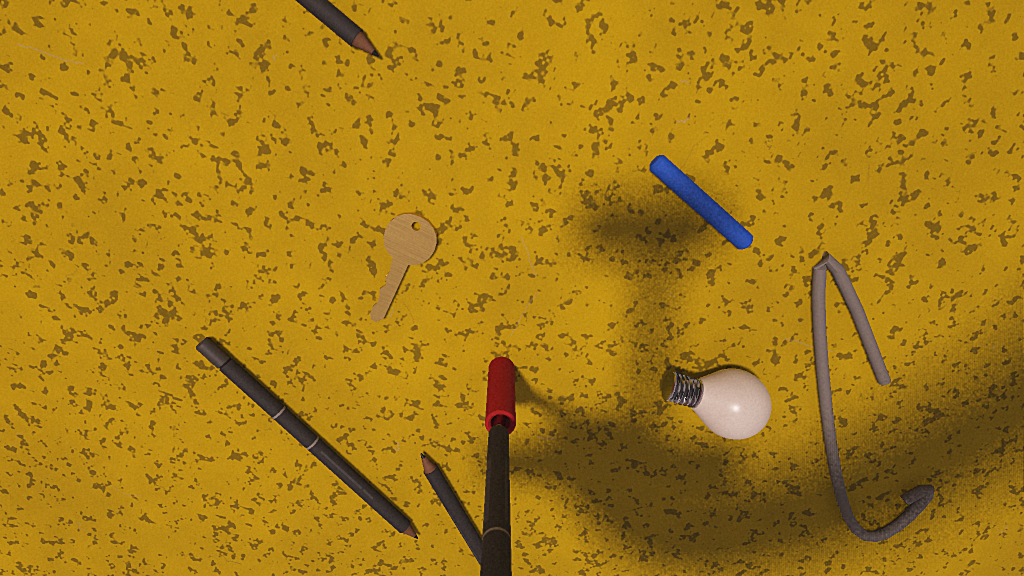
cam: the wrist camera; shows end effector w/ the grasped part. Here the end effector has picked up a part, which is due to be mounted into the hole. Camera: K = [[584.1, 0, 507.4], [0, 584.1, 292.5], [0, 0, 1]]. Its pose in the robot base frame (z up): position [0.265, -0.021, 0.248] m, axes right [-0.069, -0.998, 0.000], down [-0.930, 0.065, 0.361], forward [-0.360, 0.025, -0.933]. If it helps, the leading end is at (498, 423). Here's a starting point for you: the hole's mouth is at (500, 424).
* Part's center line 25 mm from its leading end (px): (498, 452)
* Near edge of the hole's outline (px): (500, 415)
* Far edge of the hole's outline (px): (500, 432)
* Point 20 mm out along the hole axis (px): (499, 454)
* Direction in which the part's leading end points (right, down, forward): [-0.01, -0.18, 0.98]
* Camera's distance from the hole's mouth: 24.2 cm
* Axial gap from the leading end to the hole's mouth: 2.5 mm
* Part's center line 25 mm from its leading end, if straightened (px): (497, 463)
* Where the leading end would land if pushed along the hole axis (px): (498, 420)
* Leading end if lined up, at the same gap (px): (500, 427)
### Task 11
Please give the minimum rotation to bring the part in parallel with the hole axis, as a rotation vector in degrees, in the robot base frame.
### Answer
[-1, -11, 0]
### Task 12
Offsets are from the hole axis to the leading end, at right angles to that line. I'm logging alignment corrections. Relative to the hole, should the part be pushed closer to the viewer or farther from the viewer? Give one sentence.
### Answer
It should be pushed farther from the viewer.
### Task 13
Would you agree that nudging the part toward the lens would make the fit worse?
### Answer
Yes
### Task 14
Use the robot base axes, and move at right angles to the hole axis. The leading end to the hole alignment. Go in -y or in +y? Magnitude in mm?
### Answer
0.5 mm -y
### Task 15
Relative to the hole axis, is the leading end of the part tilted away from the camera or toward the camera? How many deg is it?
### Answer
11° away
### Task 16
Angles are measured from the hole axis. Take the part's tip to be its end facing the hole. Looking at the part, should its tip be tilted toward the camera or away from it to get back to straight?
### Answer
toward
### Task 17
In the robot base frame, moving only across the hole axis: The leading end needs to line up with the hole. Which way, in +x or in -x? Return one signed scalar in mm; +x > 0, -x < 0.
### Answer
-1.8
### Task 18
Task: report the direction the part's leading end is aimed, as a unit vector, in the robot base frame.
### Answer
[-0.18, 0.02, -0.98]
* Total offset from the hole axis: 1.9 mm
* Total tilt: 11°
